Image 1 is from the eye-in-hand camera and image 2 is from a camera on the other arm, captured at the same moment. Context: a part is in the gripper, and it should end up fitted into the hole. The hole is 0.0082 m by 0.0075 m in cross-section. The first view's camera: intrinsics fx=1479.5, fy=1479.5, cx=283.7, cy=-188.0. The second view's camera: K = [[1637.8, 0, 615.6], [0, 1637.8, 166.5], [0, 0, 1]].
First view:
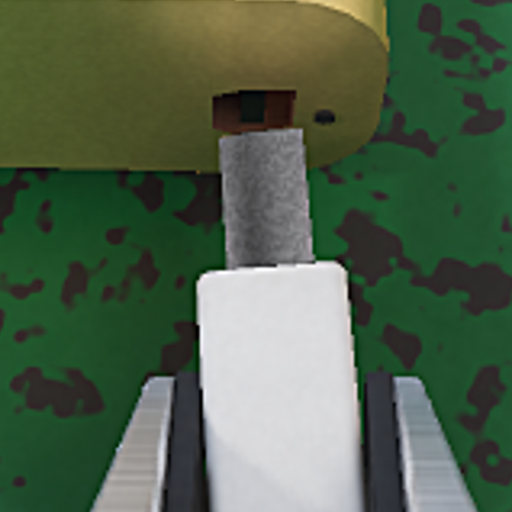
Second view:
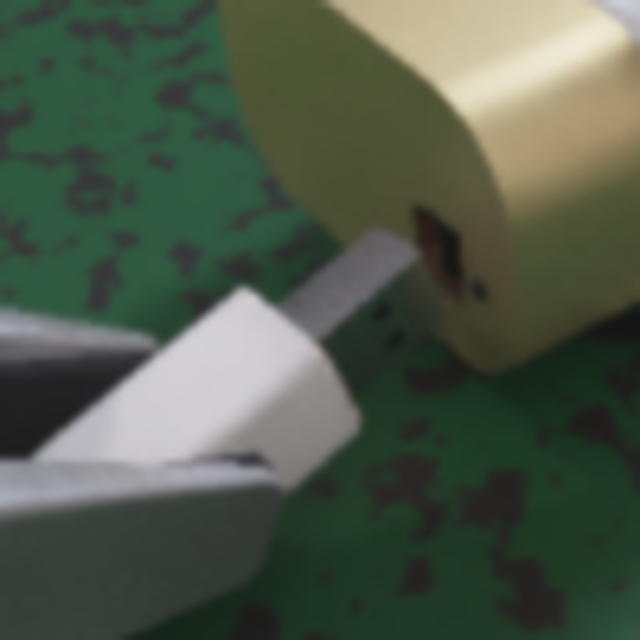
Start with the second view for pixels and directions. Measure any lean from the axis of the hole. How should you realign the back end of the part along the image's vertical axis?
Tilt it up
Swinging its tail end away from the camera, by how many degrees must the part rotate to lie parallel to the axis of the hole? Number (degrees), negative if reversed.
-5.9
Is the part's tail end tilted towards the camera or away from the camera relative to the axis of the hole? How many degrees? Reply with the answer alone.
5.9° away
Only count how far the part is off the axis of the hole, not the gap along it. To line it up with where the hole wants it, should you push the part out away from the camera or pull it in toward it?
Push out
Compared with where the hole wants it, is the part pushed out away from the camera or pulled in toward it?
Pulled in
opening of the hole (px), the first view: [253, 113]
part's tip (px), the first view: [260, 141]
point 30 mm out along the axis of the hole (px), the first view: [247, 450]
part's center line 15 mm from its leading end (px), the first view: [273, 314]
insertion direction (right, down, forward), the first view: [0.00, -0.74, 0.67]
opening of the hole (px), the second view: [438, 250]
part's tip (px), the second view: [412, 265]
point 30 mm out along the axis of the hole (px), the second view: [114, 405]
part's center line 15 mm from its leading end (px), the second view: [275, 380]
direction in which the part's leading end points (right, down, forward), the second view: [0.70, -0.60, 0.39]
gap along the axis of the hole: 3.1 mm
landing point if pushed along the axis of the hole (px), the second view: [442, 251]
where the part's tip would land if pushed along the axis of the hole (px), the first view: [260, 111]
